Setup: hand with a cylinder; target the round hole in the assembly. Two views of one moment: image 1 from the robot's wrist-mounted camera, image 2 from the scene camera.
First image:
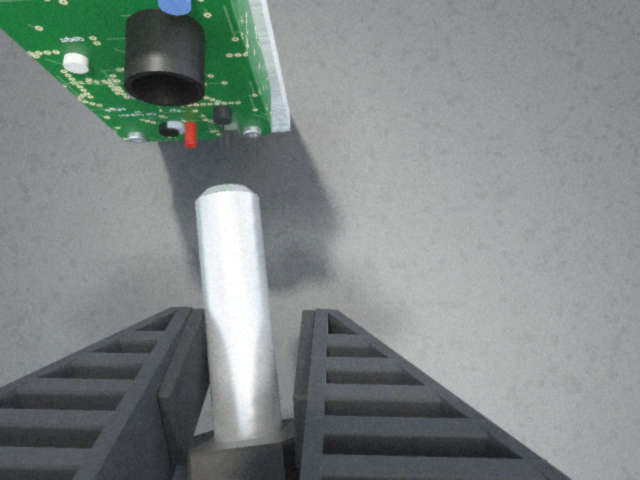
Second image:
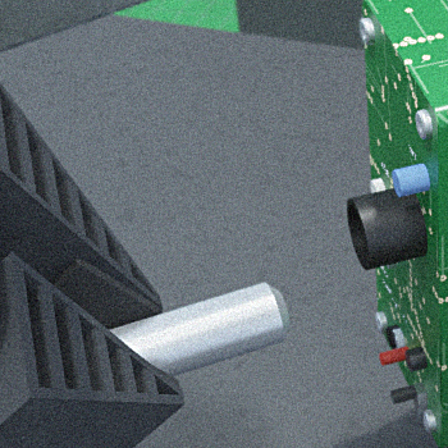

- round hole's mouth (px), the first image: [165, 90]
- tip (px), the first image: [226, 190]
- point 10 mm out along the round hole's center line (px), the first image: [164, 140]
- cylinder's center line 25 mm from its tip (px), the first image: [238, 322]
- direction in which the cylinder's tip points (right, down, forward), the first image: [-0.12, -0.98, 0.18]
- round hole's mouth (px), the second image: [357, 234]
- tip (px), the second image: [282, 309]
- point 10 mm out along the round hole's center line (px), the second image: [309, 246]
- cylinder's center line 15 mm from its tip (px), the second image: [208, 332]
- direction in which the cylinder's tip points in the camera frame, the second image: [0.92, -0.29, 0.26]
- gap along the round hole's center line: 18.8 mm
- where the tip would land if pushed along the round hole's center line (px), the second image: [375, 286]
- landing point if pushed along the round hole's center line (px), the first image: [225, 98]
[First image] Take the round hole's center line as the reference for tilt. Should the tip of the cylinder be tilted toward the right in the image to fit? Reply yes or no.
yes
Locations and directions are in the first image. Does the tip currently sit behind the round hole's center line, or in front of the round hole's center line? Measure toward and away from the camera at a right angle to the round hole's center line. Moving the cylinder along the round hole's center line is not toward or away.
behind
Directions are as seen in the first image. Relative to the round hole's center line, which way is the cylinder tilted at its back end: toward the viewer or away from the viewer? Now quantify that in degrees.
toward, 1.2 deg
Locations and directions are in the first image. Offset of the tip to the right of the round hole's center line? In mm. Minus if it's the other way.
+11.3
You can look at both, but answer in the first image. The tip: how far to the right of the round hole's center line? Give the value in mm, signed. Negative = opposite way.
+11.3
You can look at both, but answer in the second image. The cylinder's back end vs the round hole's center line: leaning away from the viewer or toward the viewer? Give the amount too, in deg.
toward, 3.4 deg
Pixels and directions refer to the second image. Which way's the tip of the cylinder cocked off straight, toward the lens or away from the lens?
Away
